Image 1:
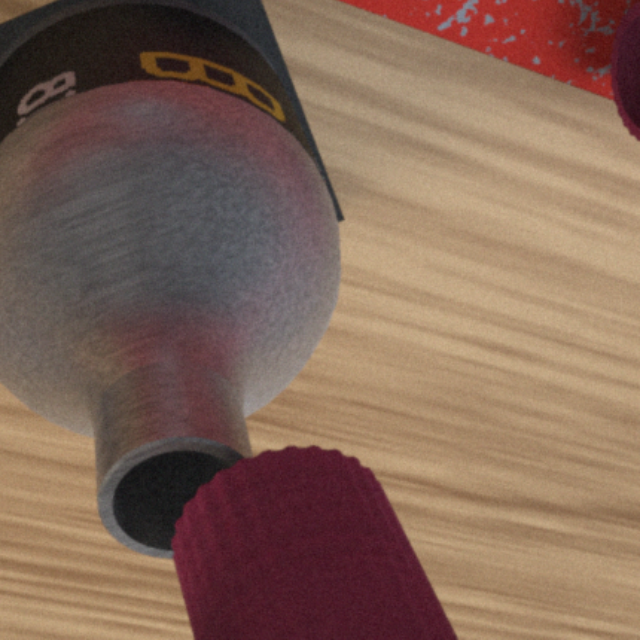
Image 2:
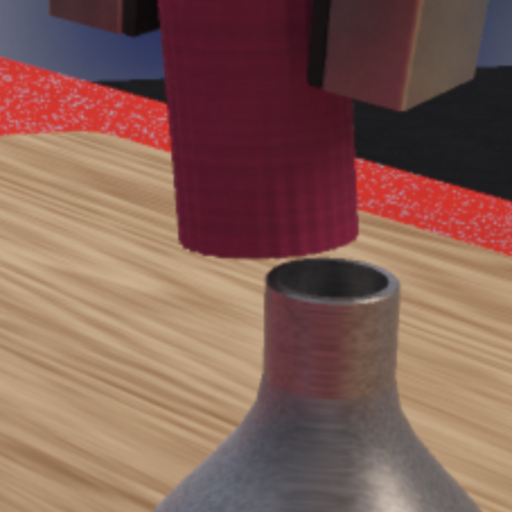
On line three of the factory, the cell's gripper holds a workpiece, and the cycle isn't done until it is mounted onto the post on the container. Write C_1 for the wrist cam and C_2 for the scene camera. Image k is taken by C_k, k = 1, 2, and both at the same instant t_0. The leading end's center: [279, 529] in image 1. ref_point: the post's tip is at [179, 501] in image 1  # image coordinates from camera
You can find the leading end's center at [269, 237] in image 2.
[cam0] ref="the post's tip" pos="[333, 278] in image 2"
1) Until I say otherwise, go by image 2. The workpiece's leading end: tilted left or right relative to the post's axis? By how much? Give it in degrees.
5.1° right
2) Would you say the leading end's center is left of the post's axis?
Yes
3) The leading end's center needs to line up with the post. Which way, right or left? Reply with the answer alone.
Right
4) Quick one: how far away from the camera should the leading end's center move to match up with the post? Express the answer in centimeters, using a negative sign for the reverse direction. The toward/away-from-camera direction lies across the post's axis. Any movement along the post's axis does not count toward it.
-0.53
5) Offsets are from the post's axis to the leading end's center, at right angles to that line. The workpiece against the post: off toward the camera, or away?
away
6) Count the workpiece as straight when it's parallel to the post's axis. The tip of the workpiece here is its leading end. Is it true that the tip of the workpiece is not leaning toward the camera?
No
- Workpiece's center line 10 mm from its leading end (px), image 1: [314, 621]
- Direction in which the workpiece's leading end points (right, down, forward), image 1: [-0.18, -0.50, 0.85]
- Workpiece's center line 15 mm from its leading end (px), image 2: [259, 96]
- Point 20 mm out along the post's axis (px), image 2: [340, 91]
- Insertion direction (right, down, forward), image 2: [-0.09, 0.89, 0.44]
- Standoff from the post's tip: 0.25 cm
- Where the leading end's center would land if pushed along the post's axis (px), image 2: [269, 259]
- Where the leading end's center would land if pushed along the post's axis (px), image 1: [274, 508]
